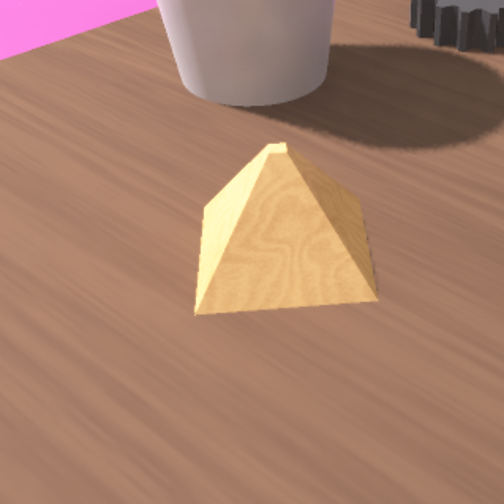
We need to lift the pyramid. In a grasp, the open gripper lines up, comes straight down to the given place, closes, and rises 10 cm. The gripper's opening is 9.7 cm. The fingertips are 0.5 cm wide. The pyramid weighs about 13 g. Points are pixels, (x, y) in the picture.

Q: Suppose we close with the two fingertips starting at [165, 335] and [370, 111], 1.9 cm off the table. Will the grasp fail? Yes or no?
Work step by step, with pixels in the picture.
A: Way in: clear.
The fingers overlap it by 1.1 cm from their tips.
They meet a corner or a slope.
That's too steep for friction to hold.
Answer: Yes
